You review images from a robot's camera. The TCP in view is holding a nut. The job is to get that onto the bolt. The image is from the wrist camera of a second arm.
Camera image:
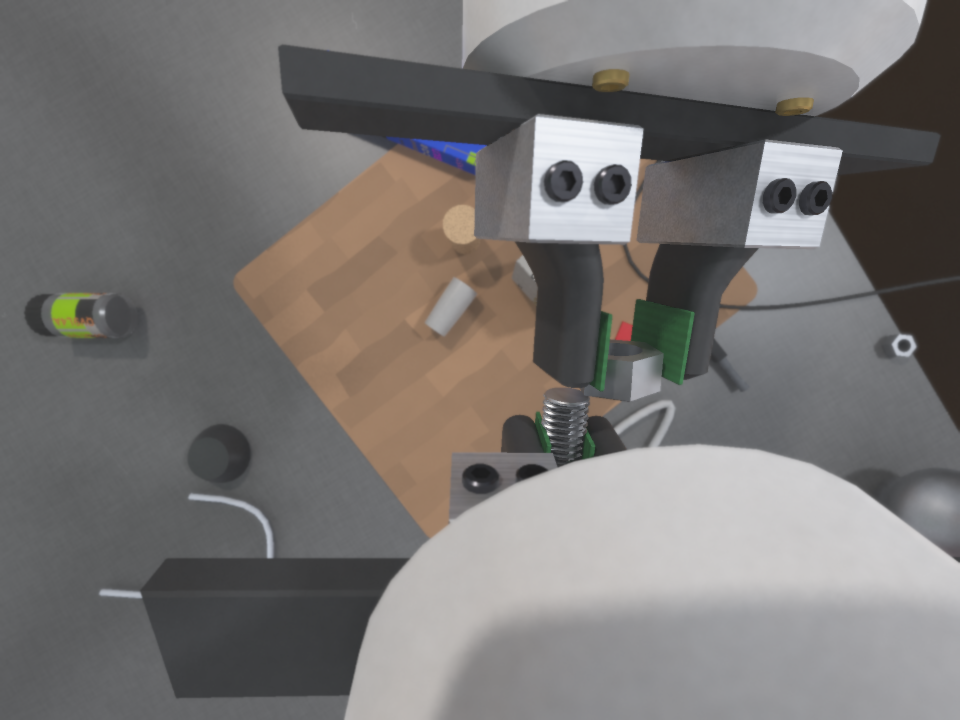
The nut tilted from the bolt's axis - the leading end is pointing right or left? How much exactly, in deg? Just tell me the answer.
right, 3.6°
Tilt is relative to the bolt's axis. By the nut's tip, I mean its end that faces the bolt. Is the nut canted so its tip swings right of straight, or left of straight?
Right
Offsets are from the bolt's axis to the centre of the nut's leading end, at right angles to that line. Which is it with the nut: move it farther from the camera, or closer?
Move it closer to the camera, 6 mm.
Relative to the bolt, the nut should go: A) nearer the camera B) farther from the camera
A
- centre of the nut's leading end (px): (614, 386)
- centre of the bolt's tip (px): (566, 394)
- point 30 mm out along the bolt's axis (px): (580, 249)
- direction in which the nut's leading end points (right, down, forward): [0.04, 0.96, 0.29]
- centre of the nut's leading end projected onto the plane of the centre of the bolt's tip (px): (614, 391)
